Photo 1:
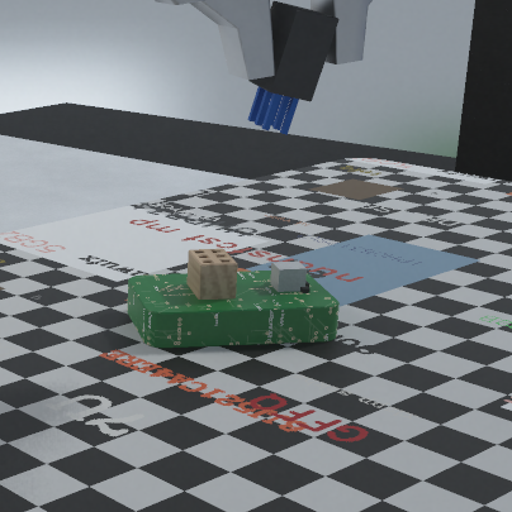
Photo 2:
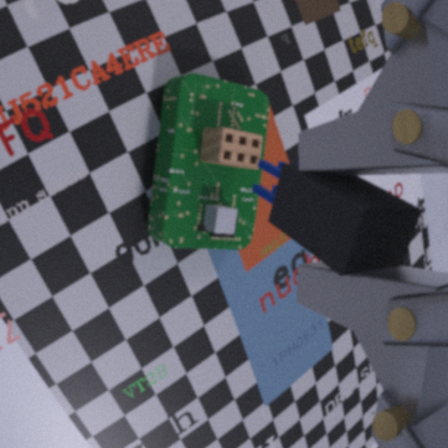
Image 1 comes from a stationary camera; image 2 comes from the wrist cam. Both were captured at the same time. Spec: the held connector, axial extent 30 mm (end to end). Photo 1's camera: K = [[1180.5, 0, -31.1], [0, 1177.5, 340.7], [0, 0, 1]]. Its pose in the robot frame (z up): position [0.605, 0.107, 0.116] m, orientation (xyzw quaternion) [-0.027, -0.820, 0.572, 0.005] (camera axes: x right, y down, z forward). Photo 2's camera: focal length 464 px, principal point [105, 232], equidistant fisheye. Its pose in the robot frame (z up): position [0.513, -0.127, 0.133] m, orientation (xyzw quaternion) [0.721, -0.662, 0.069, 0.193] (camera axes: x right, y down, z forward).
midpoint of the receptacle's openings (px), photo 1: [212, 256]
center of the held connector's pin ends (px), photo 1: [267, 127]
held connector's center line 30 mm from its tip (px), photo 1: [305, 9]
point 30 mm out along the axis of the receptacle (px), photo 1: [217, 151]
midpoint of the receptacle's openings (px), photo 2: [242, 148]
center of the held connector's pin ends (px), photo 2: [277, 176]
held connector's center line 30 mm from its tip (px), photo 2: [384, 241]
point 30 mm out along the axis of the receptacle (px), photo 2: [314, 154]
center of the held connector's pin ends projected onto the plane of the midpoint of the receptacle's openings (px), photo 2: [180, 164]
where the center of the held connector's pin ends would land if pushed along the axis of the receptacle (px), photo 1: [257, 276]
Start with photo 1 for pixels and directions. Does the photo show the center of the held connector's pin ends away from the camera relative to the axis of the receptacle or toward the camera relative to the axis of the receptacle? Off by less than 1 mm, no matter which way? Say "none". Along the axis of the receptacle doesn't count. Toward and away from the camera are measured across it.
toward
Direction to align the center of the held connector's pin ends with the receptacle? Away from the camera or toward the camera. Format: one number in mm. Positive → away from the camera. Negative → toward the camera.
17.9
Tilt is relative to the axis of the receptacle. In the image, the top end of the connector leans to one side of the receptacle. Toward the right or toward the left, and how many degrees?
Toward the right, 14°
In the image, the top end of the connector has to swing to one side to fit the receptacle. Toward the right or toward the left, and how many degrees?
Toward the left, 14°
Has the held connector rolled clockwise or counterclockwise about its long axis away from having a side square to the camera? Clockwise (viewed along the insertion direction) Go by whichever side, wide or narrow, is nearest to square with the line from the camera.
counterclockwise
